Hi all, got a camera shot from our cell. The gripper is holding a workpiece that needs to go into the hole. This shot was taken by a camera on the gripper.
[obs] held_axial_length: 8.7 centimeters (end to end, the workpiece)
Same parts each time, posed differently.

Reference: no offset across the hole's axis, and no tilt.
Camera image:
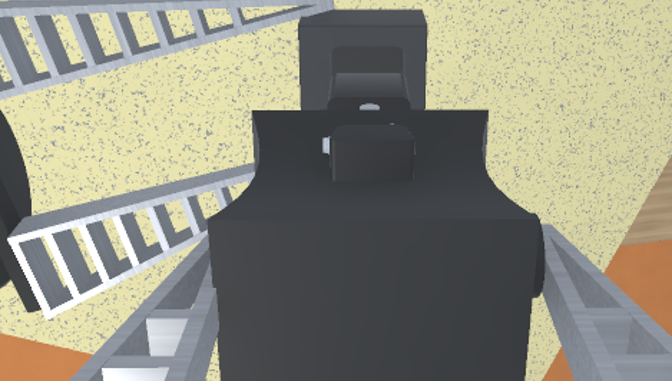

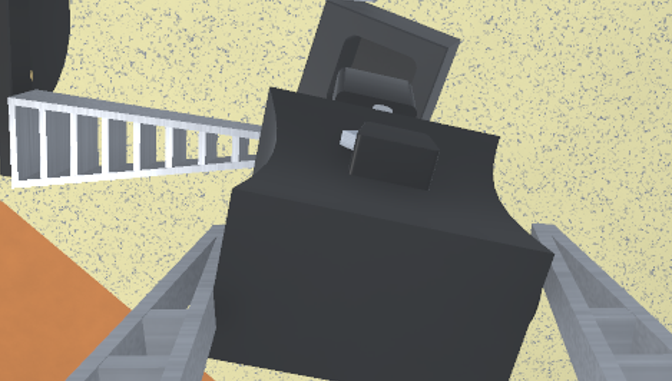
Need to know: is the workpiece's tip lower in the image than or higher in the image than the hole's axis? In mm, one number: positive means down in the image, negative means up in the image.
4.2
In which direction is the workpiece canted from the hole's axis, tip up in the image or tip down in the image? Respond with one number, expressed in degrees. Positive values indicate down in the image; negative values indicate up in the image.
-8
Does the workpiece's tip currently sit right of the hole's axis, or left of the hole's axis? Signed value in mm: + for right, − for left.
2.8
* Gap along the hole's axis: 12.0 mm
